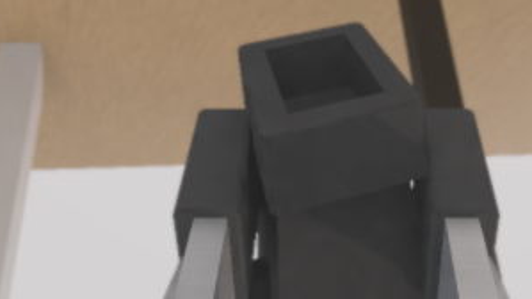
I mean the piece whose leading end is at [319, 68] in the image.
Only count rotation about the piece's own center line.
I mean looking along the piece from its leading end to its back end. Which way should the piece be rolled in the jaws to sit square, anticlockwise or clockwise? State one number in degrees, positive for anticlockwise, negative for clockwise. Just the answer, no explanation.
-15

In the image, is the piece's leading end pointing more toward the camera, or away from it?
Toward

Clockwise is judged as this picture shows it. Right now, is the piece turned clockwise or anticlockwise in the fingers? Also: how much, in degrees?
Anticlockwise, 15 degrees
